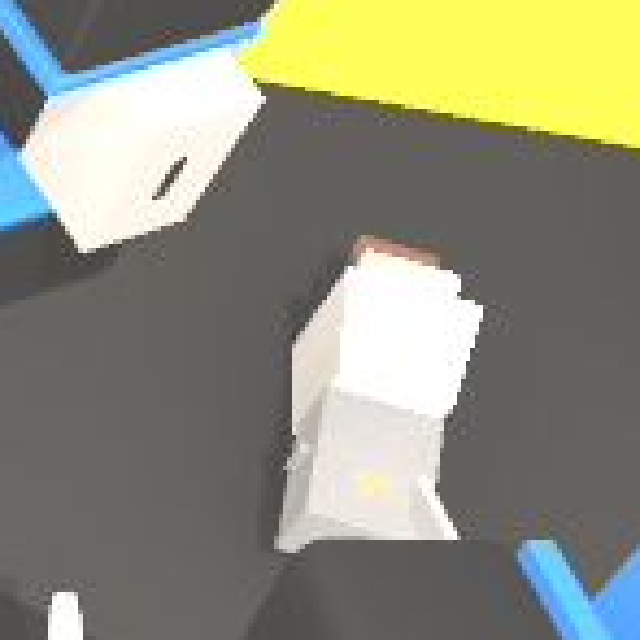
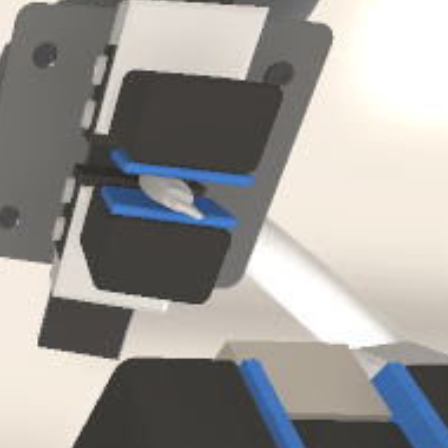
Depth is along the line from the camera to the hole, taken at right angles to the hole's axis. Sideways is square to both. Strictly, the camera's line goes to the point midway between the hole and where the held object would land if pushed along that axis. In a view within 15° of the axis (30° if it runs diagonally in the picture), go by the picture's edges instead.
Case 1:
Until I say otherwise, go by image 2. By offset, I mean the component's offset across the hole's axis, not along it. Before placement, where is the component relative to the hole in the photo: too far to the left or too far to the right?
It's too far to the right.
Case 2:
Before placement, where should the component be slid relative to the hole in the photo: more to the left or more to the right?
It should be slid more to the left.
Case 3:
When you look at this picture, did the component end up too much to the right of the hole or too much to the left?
right
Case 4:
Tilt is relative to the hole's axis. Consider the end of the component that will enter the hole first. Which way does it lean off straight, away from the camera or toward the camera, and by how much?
Toward the camera, 29°
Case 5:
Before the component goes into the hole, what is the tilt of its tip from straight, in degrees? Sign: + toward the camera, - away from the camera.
+29°
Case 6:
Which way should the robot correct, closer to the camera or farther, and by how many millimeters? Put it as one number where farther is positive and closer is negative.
-1.0 mm
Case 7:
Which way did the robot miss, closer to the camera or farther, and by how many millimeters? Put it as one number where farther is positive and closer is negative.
+1.0 mm
